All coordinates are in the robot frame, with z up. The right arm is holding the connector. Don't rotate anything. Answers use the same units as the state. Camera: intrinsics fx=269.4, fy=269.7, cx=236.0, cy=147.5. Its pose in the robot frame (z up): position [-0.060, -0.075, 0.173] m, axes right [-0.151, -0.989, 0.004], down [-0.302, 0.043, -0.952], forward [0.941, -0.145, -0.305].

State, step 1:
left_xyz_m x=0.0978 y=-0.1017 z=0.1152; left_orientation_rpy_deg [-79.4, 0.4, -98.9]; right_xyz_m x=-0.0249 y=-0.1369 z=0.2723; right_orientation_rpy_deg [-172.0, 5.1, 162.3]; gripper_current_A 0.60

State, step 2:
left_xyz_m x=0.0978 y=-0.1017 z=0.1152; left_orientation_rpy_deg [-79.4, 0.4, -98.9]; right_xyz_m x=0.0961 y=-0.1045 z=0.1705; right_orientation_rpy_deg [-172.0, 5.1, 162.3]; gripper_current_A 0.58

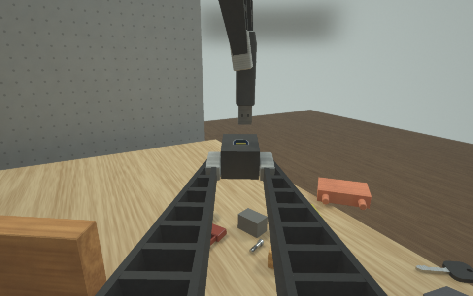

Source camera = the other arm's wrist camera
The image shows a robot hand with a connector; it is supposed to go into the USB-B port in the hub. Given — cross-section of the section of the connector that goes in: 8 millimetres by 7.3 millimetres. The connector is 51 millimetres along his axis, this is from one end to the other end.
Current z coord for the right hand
0.1705 m
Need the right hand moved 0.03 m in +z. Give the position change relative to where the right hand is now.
x=0.0000 y=0.0000 z=0.0300
